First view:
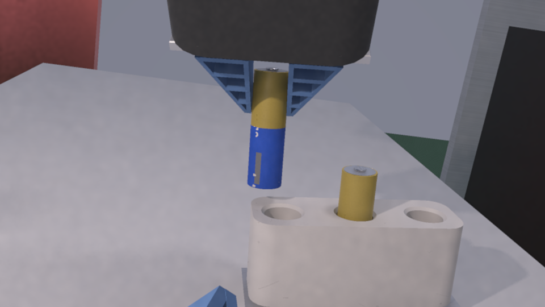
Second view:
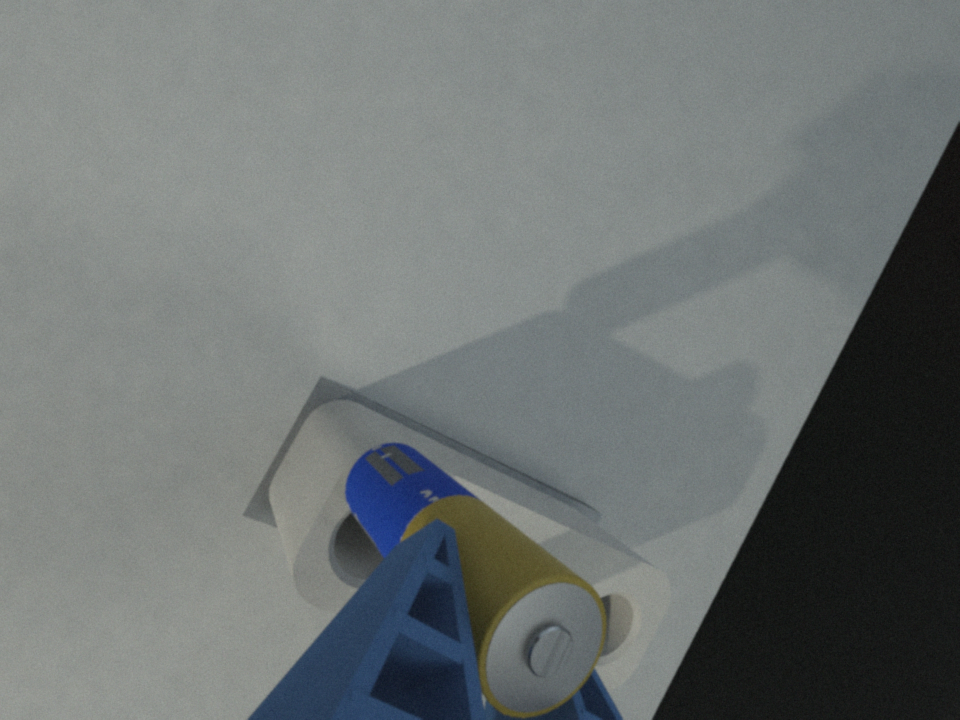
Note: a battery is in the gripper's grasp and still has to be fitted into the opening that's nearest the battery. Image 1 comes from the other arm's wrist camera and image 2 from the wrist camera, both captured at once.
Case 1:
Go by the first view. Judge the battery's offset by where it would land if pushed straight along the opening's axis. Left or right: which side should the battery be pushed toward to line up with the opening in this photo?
right
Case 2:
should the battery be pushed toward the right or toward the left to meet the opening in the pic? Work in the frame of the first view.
toward the right
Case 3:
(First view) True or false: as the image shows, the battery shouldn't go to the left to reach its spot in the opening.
True
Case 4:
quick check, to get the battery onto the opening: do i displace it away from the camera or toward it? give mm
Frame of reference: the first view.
toward the camera, 15.7 mm
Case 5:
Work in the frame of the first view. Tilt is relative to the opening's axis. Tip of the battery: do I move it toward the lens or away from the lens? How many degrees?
Away from the lens, 3°
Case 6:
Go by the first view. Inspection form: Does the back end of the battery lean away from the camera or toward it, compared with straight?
The back end leans 3° away from the camera.
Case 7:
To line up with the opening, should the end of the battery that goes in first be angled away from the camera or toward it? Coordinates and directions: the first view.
away
